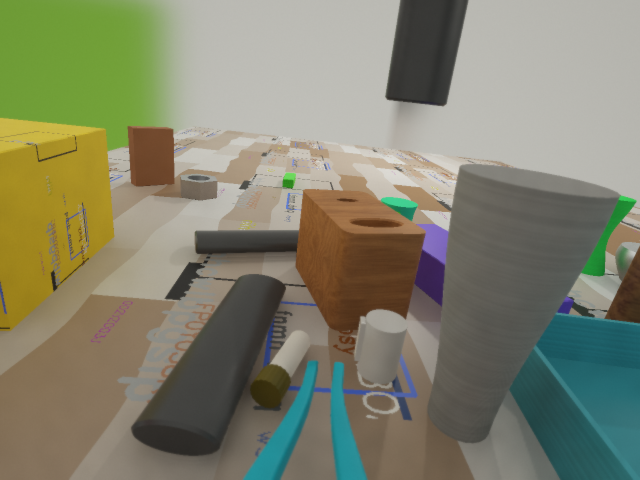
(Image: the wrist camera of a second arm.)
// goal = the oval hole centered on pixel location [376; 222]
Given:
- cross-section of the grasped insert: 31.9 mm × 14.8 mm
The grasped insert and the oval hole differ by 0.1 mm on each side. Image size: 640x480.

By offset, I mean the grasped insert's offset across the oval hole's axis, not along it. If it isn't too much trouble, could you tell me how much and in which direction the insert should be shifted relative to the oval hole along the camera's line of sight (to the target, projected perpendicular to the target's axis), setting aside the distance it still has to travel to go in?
16 mm away from the camera
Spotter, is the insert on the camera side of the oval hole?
Yes
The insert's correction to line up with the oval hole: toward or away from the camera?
Away
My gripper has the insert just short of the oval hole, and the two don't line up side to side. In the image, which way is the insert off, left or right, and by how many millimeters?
Right, 9 mm
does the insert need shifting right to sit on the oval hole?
no
